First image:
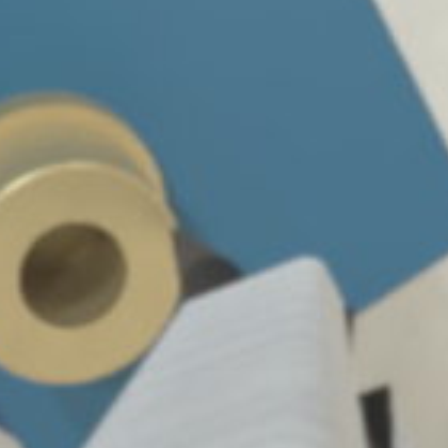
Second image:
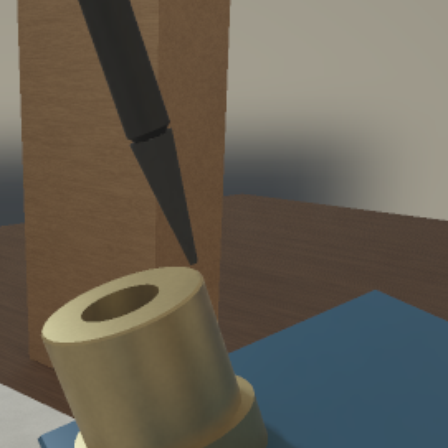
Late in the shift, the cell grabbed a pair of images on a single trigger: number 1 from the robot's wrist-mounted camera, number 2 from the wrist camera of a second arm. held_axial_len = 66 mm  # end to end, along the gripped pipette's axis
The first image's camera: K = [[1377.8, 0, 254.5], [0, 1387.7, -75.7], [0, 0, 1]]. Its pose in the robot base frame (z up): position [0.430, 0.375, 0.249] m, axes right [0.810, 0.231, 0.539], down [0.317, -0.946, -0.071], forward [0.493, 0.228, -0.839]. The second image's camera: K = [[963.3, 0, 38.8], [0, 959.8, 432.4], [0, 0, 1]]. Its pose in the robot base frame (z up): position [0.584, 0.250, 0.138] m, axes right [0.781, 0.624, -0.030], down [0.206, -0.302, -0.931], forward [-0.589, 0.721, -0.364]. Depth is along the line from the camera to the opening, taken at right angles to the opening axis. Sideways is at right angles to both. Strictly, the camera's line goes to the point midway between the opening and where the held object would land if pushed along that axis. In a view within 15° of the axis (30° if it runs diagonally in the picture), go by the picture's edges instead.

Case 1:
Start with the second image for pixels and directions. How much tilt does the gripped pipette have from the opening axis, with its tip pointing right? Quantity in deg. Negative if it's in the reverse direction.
1
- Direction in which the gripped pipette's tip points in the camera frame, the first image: [-0.24, -0.06, 0.97]
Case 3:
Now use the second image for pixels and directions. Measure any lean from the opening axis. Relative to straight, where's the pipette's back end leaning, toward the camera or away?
It's leaning away from the camera.
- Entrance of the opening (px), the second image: (119, 302)
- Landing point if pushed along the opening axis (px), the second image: (197, 272)
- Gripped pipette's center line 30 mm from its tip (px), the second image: (125, 64)
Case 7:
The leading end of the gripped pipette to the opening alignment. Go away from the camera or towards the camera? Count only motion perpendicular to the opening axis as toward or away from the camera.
Towards
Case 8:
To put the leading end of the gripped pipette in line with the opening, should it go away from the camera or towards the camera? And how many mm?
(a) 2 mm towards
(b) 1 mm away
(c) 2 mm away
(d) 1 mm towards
d
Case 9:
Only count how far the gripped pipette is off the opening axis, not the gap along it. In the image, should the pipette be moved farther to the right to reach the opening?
No
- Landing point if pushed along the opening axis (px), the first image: (172, 229)
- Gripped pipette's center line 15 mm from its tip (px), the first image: (202, 272)
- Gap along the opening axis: 2 mm
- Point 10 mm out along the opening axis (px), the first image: (86, 307)
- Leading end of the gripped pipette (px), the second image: (193, 263)
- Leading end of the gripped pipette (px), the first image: (175, 233)
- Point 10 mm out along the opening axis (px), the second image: (97, 242)
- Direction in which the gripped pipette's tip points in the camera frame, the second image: [0.37, 0.86, 0.34]
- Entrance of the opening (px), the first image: (73, 275)
